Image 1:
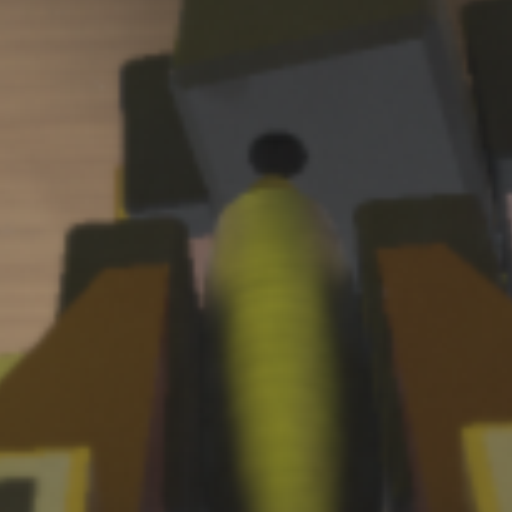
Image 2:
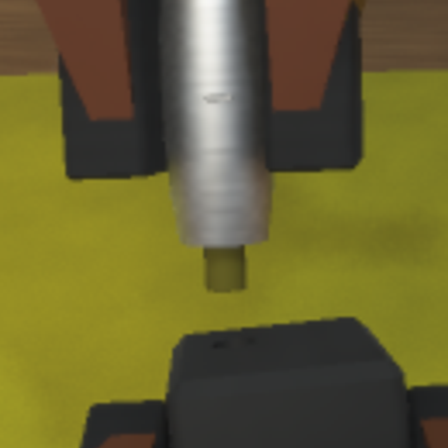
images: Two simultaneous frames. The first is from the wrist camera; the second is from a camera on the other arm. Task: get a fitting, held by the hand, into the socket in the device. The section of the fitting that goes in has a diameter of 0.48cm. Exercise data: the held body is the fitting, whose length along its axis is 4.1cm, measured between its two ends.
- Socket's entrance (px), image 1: (277, 155)
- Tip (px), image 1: (272, 198)
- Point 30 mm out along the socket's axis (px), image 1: (266, 386)
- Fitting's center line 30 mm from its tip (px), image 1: (289, 450)
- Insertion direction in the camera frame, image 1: [0.15, -0.48, 0.86]
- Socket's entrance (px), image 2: (234, 343)
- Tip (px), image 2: (226, 289)
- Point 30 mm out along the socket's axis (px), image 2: (205, 85)
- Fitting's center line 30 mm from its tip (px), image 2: (214, 26)
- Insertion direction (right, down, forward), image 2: [0.11, 0.99, 0.10]
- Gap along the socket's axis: 6.4 mm
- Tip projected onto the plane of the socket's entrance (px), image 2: (232, 343)
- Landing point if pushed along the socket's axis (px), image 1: (274, 156)
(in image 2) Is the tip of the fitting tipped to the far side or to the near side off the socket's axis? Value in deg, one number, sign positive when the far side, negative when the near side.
0.9
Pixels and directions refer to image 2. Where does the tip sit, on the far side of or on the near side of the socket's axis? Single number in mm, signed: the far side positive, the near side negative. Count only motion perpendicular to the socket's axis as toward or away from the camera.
0.0
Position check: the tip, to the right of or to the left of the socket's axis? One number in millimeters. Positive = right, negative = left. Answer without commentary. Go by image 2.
-0.3
